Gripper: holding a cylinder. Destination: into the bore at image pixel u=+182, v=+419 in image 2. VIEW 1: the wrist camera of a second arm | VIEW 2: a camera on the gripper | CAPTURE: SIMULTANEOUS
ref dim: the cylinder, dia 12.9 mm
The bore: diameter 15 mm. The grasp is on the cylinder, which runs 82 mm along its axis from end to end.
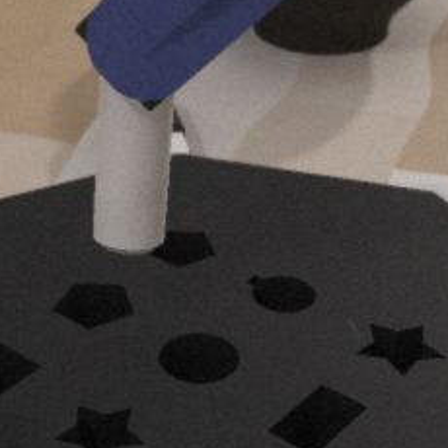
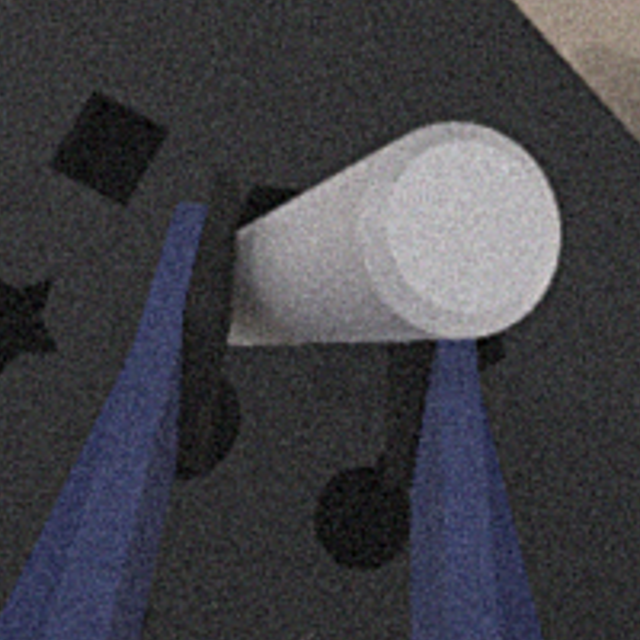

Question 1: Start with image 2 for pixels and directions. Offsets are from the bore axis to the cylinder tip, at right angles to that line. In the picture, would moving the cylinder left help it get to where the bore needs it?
Yes

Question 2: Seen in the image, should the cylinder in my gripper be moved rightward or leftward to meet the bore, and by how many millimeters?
Leftward, 8.2 mm

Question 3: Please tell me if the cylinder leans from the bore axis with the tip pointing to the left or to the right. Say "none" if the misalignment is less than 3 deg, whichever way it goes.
Left

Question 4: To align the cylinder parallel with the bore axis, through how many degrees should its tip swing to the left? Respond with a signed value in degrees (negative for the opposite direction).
-12

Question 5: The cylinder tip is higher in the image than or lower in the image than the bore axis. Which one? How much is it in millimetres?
Higher, 15.2 mm

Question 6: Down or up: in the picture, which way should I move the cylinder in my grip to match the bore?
down

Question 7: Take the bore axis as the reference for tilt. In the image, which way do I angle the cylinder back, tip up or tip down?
Tip down

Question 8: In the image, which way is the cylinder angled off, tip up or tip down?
Tip up
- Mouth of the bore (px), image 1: x=199, y=357
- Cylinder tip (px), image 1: x=128, y=243
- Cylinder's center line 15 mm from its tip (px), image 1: x=132, y=163
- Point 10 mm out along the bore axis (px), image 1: x=200, y=313
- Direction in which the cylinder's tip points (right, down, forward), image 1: [-0.07, 0.87, 0.49]
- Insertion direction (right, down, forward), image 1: [0.01, 0.76, 0.66]
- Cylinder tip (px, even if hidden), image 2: x=243, y=290
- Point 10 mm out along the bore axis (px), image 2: x=174, y=420
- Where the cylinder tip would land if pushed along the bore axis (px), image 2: x=249, y=300
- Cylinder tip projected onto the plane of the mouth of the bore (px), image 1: x=130, y=320

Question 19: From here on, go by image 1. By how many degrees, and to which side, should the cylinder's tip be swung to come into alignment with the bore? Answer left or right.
4 degrees, right

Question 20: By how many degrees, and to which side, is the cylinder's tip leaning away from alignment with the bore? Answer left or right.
4 degrees, left
